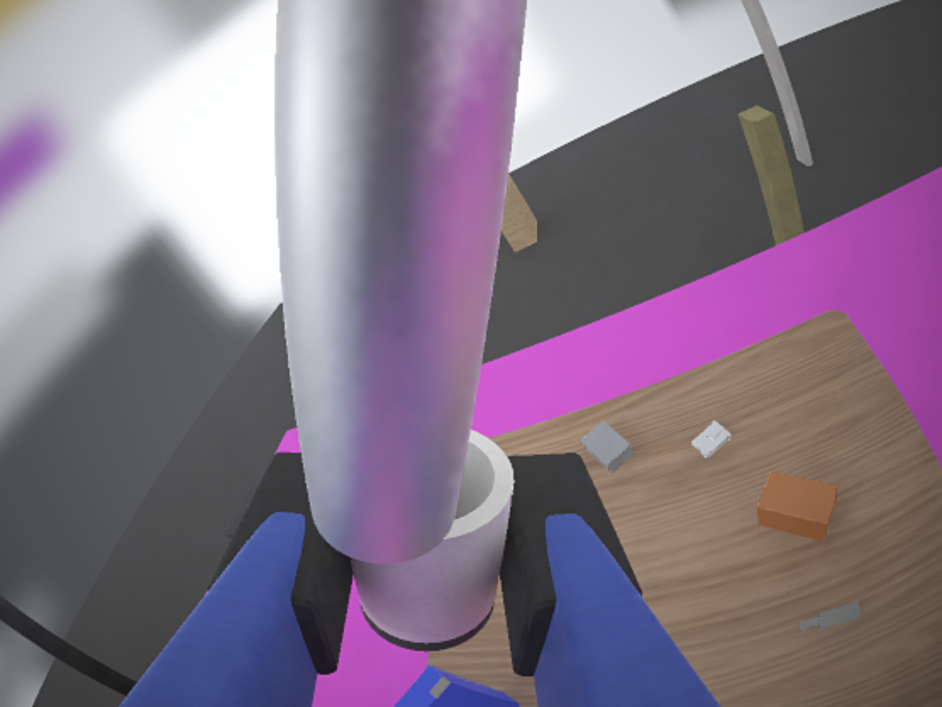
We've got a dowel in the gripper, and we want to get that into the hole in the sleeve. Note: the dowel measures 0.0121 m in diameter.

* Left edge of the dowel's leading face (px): (320, 505)
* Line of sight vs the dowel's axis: 37°

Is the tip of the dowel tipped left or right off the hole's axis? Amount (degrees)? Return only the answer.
4° left
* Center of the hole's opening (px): (424, 473)

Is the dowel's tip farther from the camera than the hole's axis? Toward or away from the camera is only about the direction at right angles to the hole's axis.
No

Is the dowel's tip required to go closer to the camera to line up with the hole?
No

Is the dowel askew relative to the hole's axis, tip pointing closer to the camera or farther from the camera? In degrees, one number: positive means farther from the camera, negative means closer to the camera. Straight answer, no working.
7

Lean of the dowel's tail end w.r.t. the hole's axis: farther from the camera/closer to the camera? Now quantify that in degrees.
7° closer
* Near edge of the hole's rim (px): (430, 524)
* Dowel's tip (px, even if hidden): (383, 507)
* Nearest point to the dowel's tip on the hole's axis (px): (424, 439)
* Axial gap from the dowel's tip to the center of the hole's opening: 5 mm
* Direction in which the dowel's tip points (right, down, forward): [-0.07, 0.88, 0.48]
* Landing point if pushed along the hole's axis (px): (387, 541)
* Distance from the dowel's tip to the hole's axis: 10 mm
